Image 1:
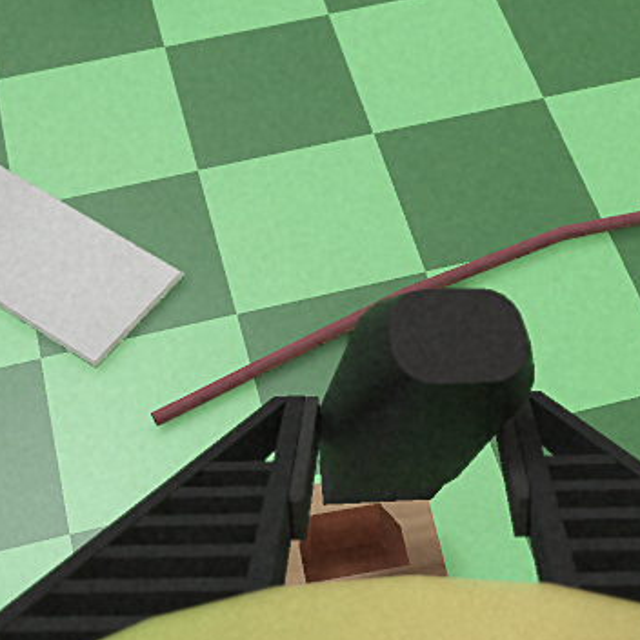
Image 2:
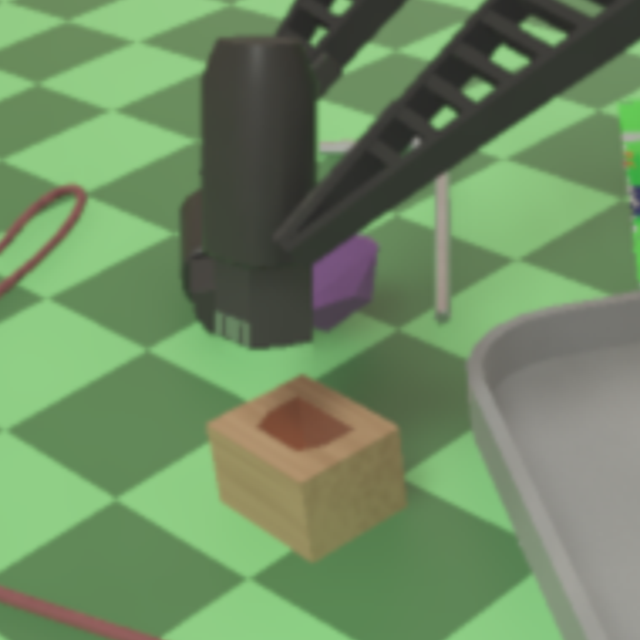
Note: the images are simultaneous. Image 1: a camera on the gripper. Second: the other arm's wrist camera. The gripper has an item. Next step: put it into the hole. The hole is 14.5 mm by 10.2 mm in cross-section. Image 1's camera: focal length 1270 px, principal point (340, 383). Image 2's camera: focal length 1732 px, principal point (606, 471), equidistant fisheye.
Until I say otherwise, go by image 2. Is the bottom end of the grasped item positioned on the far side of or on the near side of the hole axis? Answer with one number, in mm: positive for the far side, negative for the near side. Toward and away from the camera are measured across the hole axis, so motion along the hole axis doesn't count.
+1.6

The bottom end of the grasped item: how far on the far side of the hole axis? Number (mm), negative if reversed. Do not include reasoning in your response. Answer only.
+1.6

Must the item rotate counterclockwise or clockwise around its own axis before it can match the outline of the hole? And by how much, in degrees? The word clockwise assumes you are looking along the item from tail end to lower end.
4 degrees counterclockwise

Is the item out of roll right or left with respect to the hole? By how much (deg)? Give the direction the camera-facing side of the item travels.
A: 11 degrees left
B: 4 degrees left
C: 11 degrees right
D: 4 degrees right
B

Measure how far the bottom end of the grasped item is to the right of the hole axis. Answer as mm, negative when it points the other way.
-4.3

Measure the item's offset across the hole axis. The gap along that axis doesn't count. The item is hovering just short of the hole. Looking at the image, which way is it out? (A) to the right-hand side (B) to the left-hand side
B

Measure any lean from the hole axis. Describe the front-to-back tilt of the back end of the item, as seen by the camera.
Leaning away from the camera

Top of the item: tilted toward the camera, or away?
Away
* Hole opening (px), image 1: (351, 541)
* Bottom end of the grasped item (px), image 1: (373, 465)
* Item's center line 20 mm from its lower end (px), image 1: (405, 417)
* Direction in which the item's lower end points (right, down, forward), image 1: [-0.16, 0.34, 0.93]
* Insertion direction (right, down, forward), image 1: [0.02, 0.53, 0.85]
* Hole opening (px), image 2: (301, 425)
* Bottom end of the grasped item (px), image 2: (260, 337)
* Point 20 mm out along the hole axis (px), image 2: (286, 315)
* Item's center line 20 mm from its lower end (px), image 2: (258, 208)
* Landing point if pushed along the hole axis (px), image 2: (273, 424)
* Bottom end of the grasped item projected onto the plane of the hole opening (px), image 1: (373, 519)

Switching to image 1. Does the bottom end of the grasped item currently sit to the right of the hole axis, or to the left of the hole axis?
Right

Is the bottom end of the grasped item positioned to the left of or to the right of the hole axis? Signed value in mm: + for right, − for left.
+3.1
